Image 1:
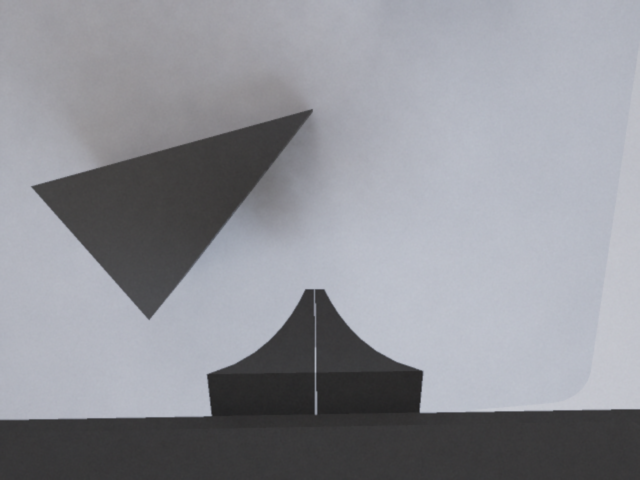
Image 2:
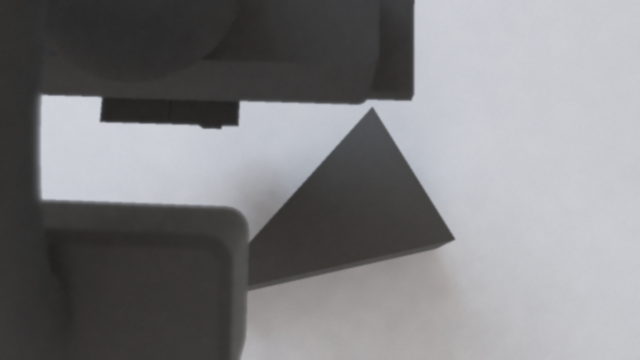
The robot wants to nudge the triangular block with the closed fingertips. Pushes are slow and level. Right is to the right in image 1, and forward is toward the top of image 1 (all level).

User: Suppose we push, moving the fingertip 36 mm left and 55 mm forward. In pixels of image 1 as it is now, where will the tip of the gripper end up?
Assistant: (182, 119)

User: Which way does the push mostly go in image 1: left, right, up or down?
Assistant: up

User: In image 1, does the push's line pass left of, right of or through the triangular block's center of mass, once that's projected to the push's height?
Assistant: Right of it

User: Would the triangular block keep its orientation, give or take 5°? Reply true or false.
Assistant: false

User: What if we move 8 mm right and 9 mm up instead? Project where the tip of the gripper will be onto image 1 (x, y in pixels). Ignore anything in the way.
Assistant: (343, 312)

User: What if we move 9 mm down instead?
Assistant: (314, 286)

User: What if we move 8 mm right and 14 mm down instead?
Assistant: (336, 280)

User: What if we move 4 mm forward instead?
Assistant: (314, 286)

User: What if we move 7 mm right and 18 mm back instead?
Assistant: (335, 346)

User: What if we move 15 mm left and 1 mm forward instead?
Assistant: (268, 297)
